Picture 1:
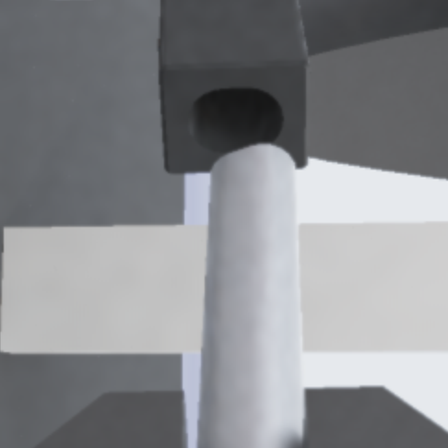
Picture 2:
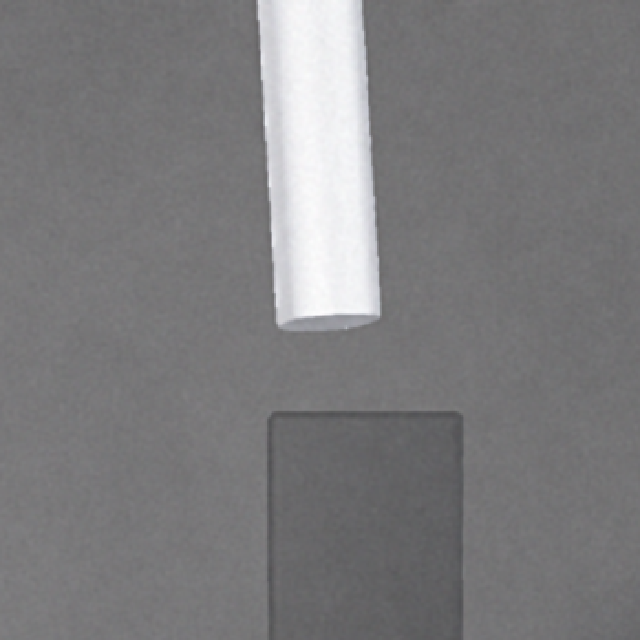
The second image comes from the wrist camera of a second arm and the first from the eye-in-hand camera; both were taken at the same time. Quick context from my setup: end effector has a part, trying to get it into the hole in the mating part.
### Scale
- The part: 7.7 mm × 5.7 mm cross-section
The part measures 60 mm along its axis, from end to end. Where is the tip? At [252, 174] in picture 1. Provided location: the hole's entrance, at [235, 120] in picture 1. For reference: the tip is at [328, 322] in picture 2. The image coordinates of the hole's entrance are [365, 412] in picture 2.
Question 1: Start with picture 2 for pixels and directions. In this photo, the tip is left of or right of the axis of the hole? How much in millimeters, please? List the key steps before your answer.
Tip at [328, 322], hole at [365, 412]
Gap along the axis ≈ 5.6 mm
Pushed straight in, it lands at [328, 412]
Its miss has a component of 36.8 px left
Scale that way ≈ 15.91 px/mm
Offset = 36.8 / 15.91 = 2.3 mm
Answer: 2.3 mm left

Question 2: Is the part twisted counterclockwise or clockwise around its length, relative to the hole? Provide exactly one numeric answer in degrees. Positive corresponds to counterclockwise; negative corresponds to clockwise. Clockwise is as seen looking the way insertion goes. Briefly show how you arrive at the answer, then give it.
Across its tip, its midline runs from [284, 322] to [371, 322]
Matched to the hole, that would run from [282, 325] to [374, 319]
So it's rolled about 21° counterclockwise
Answer: 21

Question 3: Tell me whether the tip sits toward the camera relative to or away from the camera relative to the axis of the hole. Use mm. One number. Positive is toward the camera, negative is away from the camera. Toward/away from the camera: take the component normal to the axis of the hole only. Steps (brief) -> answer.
Picture 2: tip at [328, 322], hole at [365, 412]
Picture 1: tip at [252, 174], hole at [235, 120]
Let g be the gap along the axis, d the offset away from picture 2's camera, and s the offset to the right in picture 2
s ≈ -2.3 mm
In picture 2 it looks 5.6 mm out along the axis: 1.0 g - 0.02 d = 5.6
In picture 1 it looks 1.1 mm across the axis (right is positive): -1.0 d + 0.03 s = 1.1
Solving: g = 5.6 mm, d = -1.2 mm
Answer: 1.2

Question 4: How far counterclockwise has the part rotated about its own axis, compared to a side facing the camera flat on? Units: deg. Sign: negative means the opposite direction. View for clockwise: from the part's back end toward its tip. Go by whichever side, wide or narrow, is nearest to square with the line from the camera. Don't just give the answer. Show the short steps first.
Across its tip, its midline runs from [284, 322] to [371, 322]
Square to the camera, that would run from [282, 324] to [374, 319]
So it's rolled about 20° counterclockwise
Answer: 20

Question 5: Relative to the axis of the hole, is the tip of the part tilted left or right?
Right

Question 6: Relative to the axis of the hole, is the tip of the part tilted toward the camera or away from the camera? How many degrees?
3° toward

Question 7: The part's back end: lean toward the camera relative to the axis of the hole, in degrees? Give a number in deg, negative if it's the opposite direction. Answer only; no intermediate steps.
-3

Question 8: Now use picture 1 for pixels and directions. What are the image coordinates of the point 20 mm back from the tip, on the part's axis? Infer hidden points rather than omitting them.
[251, 329]

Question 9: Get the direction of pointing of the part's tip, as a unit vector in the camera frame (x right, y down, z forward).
[0.01, -0.61, 0.79]

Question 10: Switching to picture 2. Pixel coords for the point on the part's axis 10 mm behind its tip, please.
[319, 161]

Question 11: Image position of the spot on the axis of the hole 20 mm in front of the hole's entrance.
[365, 92]

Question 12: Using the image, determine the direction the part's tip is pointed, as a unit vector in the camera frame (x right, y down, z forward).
[0.06, 1.00, 0.00]

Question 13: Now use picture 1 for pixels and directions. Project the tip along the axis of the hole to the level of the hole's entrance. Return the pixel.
[249, 141]

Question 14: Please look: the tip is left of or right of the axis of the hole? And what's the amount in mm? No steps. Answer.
1.1 mm right
